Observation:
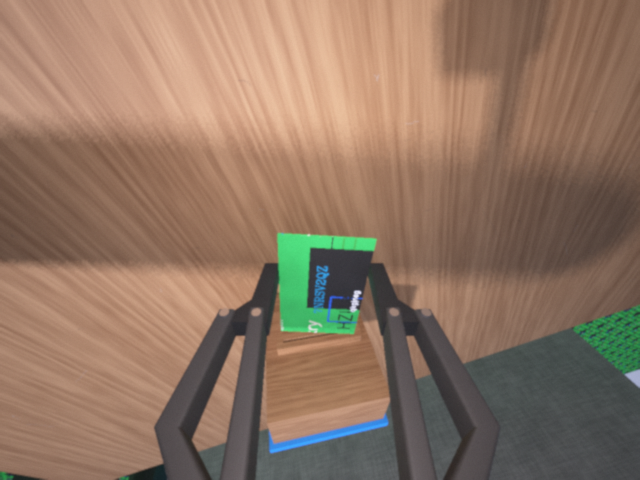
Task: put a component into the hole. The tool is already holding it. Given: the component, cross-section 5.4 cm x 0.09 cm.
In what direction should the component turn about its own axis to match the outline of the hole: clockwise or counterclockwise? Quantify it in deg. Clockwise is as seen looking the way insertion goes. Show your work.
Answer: Across its tip, its midline runs from (282, 330) to (352, 333)
Matched to the hole, that would run from (282, 336) to (350, 327)
So it's rolled about 11° clockwise
Answer: Counterclockwise, 11°

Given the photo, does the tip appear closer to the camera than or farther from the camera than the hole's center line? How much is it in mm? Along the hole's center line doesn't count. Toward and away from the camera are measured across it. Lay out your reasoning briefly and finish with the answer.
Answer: Tip at (317, 332), hole at (319, 335)
Gap along the axis ≈ 9.1 mm
Pushed straight in, it lands at (317, 339)
Its miss has a component of 3.9 px closer to the camera
Scale that way ≈ 1.18 px/mm
Offset = 3.9 / 1.18 = 3.3 mm
Answer: Closer, 3.3 mm

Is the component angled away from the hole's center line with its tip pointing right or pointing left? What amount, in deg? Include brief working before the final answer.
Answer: Tip at (317, 332)
50 mm back along its center line: (322, 283)
If it were straight, that would be at (317, 284)
The difference has a component of 5.4 px right
At about 1.6 px/mm, that's 5.4 / 1.6 = 3.4 mm
Its rear end leans asin(3.4 / 50) = 4° that way, so its tip points left
Answer: Left, 4°

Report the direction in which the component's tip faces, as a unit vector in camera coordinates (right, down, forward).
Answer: [-0.07, 0.82, 0.57]

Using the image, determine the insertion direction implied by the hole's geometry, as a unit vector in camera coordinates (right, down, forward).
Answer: [0.00, 0.81, 0.59]

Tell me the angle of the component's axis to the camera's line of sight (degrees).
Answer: 35°
